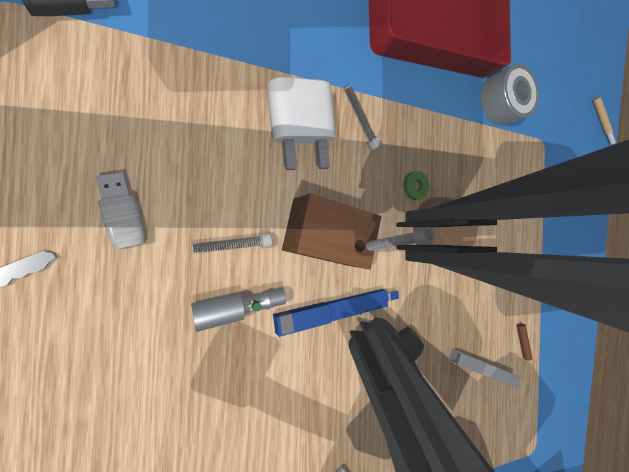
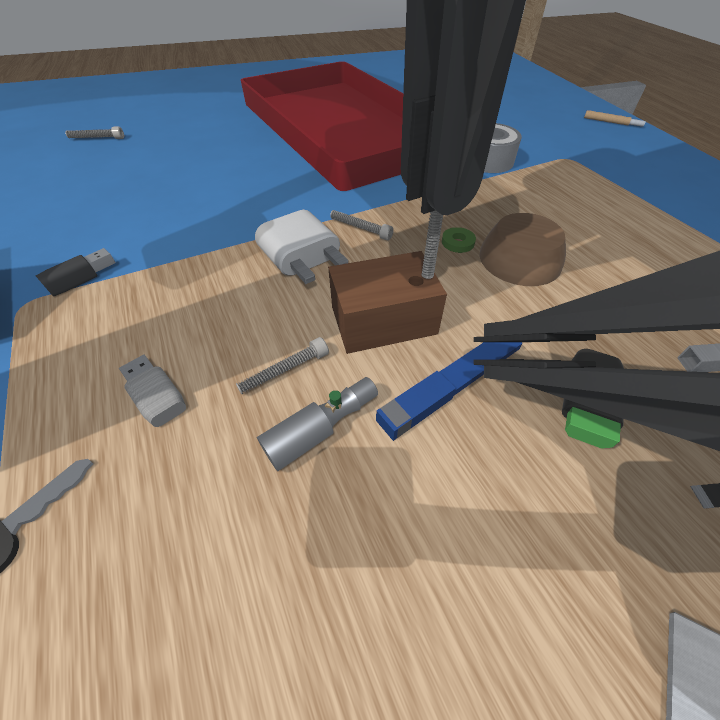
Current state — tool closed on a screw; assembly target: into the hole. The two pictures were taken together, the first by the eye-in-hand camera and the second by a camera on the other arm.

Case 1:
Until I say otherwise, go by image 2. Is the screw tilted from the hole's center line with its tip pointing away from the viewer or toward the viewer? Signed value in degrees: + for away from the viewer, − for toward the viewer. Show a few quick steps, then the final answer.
If it were straight, the screw would be seen about 50° from end-on
It's seen about 61° from end-on
Its back end leans 61 - 50 = 11° away from the viewer, so its tip points toward the viewer
Final answer: -11
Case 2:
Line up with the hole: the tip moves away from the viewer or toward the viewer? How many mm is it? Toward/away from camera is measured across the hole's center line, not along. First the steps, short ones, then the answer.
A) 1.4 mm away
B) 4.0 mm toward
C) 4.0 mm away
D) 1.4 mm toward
Image 2: tip at (427, 275), hole at (416, 280)
Image 1: tip at (369, 246), hole at (360, 245)
Let g be the gap along the axis, d the offset away from image 2's camera, and s the offset to the right in image 2
s ≈ 5.1 mm
In image 2 it looks 3.0 mm out along the axis: 0.76 g + 0.65 d - 0.01 s = 3.0
In image 1 it looks -0.2 mm across the axis (down is positive): -0.81 d + 0.59 s = -0.2
Solving: g = 0.6 mm, d = 4.0 mm
Final answer: B
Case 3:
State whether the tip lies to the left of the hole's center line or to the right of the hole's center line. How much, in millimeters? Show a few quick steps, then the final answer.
Tip at (427, 275), hole at (416, 280)
Gap along the axis ≈ 0.6 mm
Pushed straight in, it lands at (427, 276)
Its miss has a component of 10.7 px to the right
Scale that way ≈ 2.1 px/mm
Offset = 10.7 / 2.1 = 5.1 mm
Final answer: 5.1 mm right
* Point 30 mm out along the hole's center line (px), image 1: (391, 247)
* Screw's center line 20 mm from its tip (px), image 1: (393, 241)
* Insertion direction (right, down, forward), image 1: [-0.40, 0.00, 0.92]
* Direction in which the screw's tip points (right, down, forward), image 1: [-0.49, 0.15, 0.86]
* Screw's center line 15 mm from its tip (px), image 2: (431, 246)
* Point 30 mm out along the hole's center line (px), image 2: (423, 225)
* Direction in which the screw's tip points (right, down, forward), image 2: [-0.04, 0.76, 0.65]
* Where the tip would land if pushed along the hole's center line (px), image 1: (369, 246)
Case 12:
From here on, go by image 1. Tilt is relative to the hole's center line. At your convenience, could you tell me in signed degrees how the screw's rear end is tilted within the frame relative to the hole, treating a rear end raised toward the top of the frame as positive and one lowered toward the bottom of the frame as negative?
+9°
